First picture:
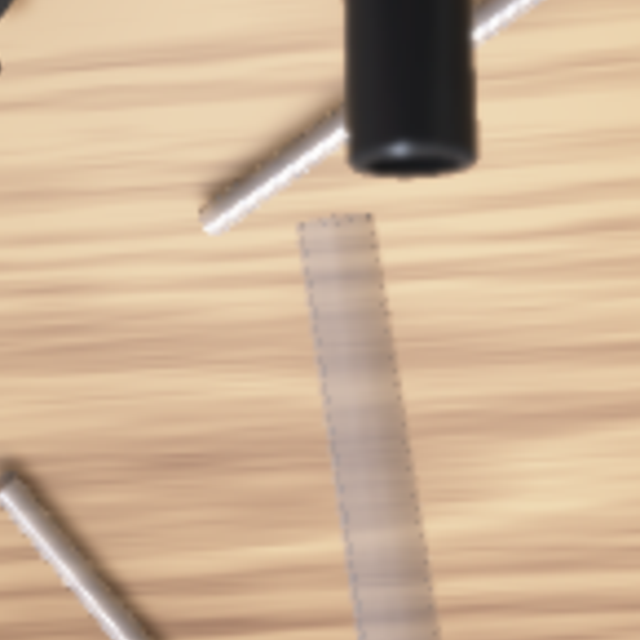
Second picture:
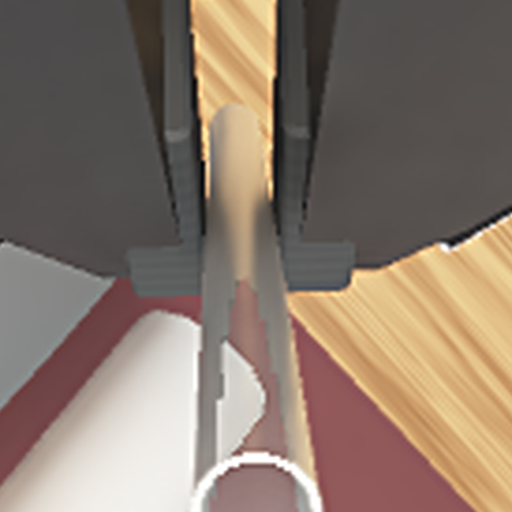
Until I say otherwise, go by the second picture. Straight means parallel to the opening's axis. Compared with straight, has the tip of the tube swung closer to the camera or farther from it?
farther
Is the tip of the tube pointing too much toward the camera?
No
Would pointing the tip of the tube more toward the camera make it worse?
No
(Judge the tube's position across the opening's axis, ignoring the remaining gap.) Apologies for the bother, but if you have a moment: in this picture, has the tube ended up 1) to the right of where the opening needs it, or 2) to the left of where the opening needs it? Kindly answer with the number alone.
1
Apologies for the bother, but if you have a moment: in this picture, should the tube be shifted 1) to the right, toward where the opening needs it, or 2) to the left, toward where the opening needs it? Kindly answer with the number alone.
2
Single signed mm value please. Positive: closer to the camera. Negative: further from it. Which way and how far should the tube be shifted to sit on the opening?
-2
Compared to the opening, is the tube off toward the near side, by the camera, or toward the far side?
Toward the near side, 2 mm.
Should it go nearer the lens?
No
